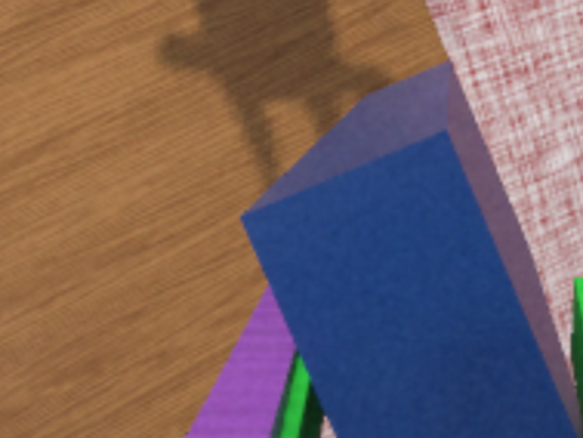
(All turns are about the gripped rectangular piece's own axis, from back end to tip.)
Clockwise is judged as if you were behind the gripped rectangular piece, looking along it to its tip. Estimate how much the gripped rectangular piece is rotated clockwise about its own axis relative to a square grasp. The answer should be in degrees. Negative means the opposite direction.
-23

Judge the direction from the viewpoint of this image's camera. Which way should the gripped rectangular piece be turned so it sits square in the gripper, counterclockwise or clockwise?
Clockwise
